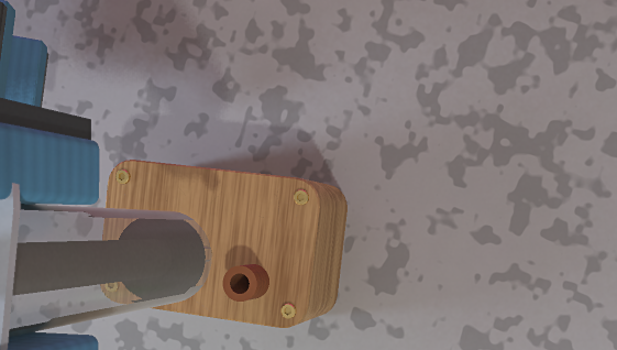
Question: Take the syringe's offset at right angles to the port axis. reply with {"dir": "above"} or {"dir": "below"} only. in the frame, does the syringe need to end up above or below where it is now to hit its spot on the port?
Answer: {"dir": "below"}
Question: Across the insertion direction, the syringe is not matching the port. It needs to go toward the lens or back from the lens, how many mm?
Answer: Back from the lens, 1.8 mm.
